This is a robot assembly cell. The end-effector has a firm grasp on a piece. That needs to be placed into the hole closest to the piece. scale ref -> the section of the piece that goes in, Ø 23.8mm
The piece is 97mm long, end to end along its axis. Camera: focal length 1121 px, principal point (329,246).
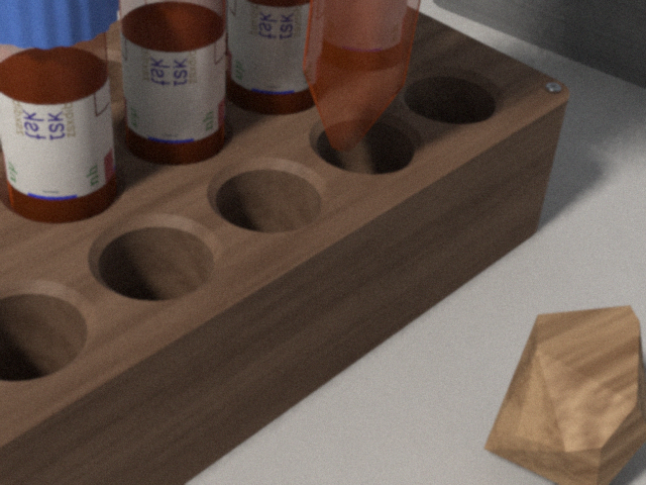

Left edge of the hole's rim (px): (317,135)
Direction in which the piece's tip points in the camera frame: [-0.11, 0.71, 0.69]
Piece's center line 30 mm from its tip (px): (359,39)
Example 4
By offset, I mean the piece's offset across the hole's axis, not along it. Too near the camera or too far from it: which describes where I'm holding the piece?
Too near the camera.
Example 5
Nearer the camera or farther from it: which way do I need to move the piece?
Farther from it.
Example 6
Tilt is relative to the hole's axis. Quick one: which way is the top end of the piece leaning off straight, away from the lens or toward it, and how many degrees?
Toward the lens, 4°
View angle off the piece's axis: 52°
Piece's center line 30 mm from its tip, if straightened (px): (352,33)
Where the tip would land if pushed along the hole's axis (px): (342,149)
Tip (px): (342,143)
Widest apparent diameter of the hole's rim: 99 px
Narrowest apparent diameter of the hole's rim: 56 px
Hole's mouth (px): (366,140)
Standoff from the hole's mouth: 0.16 cm
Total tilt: 5°
